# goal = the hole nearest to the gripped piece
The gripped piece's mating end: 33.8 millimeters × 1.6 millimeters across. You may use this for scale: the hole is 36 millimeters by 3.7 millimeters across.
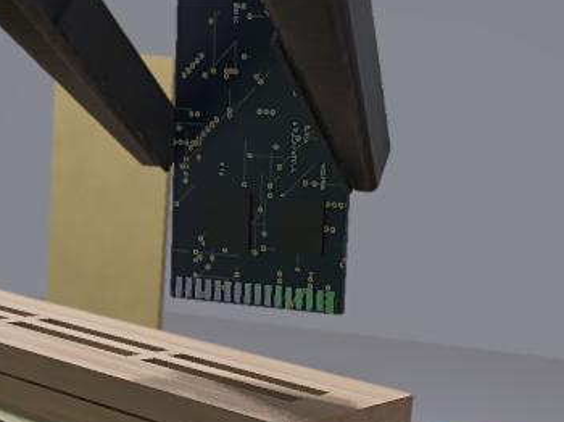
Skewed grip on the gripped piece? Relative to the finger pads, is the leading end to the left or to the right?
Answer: Right

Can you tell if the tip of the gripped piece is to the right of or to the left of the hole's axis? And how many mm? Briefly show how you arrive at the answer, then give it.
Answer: Leading end at [254, 305], hole at [246, 373]
Gap along the axis ≈ 12.6 mm
Pushed straight in, it lands at [249, 374]
Its miss has a component of 3.7 px to the right
Scale that way ≈ 5.6 px/mm
Offset = 3.7 / 5.6 = 0.7 mm
Answer: Right, 0.7 mm

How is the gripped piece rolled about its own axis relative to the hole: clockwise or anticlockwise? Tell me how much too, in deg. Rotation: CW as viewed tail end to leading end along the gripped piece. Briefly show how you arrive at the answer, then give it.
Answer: Across its leading end, its midline runs from [172, 297] to [342, 315]
Matched to the hole, that would run from [186, 295] to [330, 317]
So it's rolled about 14° anticlockwise
Answer: Anticlockwise, 14 degrees

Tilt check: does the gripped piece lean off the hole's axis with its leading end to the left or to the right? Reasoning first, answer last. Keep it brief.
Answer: Leading end at [254, 305]
30 mm back along its center line: [260, 135]
If it were straight, that would be at [267, 135]
The difference has a component of 7.0 px to the left
At about 5.82 px/mm, that's 7.0 / 5.82 = 1.2 mm
Its tail end leans asin(1.2 / 30) = 2° that way, so its leading end points to the right
Answer: Right

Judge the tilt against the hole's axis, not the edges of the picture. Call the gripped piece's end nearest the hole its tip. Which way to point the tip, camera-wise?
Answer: Away from the camera.

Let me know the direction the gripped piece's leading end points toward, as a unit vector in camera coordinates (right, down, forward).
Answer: [-0.05, 0.99, 0.14]

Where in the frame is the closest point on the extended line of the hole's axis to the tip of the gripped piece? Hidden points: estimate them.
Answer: [251, 304]
